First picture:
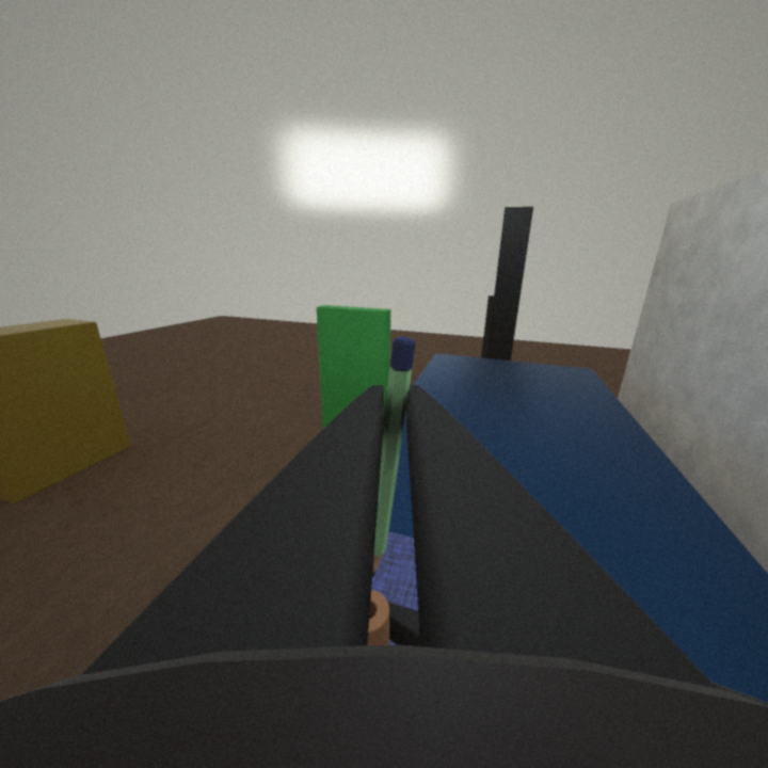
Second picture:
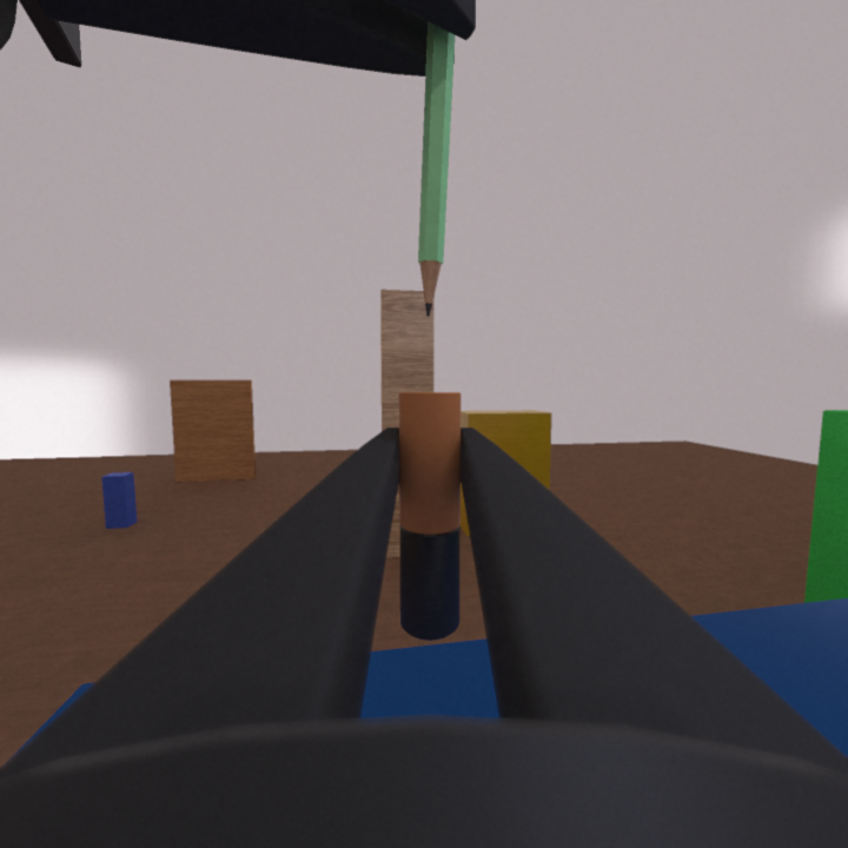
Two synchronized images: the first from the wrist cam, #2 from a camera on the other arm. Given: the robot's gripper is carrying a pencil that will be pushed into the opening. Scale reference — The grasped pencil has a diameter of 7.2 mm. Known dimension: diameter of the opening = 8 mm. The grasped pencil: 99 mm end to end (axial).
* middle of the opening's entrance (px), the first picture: [367, 609]
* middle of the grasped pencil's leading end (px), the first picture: [373, 576]
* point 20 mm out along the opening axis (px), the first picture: [366, 574]
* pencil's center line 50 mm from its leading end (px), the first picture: [386, 473]
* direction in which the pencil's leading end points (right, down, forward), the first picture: [-0.11, 0.94, 0.33]
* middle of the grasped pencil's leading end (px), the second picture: [428, 316]
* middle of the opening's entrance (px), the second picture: [429, 392]
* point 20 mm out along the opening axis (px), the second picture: [429, 324]
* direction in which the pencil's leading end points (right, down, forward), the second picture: [-0.05, 0.98, 0.17]
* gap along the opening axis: 21.7 mm
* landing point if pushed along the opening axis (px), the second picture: [428, 392]
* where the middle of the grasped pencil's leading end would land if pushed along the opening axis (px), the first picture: [374, 614]
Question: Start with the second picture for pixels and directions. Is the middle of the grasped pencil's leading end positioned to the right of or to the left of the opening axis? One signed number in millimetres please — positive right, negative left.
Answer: -0.5
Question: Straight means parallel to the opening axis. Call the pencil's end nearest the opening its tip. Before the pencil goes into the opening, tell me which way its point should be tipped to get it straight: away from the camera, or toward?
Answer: Toward
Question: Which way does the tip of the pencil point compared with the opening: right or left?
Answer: Left
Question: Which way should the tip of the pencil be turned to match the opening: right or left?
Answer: Right
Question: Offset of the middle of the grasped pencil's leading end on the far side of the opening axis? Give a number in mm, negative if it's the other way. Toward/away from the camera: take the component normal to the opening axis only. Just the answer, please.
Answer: -3.5
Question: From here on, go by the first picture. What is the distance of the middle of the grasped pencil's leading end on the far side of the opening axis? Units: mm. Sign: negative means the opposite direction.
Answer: -2.3
